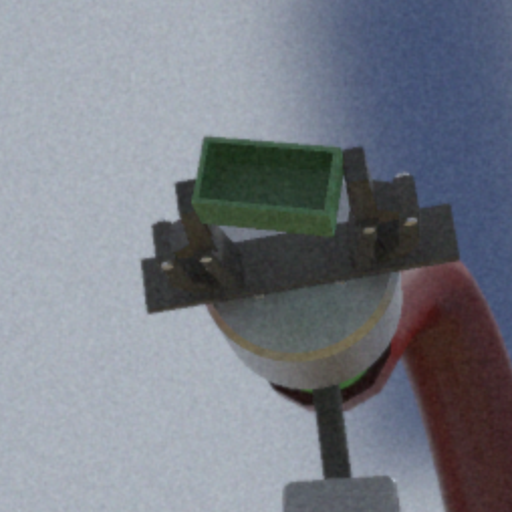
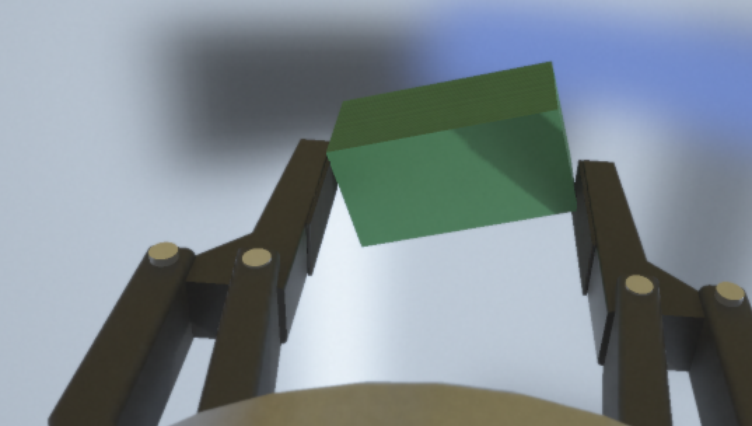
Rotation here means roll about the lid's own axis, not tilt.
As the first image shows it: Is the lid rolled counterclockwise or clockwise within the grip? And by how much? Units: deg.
Clockwise, 17 degrees

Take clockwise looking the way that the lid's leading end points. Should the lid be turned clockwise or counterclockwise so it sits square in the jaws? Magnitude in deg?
Clockwise, 17 degrees

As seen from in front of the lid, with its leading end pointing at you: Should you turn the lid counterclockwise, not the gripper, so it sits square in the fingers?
Yes

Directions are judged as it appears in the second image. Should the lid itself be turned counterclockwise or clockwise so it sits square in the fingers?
Clockwise
